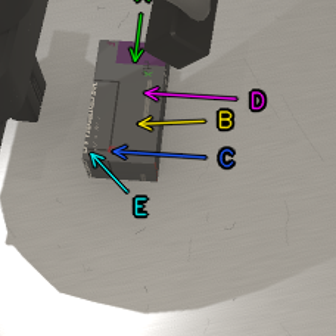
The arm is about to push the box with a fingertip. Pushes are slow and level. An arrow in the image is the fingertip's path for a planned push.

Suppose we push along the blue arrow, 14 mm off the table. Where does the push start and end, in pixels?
From [205, 157] to [113, 151]

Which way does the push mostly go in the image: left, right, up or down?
left

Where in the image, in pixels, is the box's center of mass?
[128, 110]

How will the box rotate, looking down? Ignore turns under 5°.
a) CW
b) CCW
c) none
a
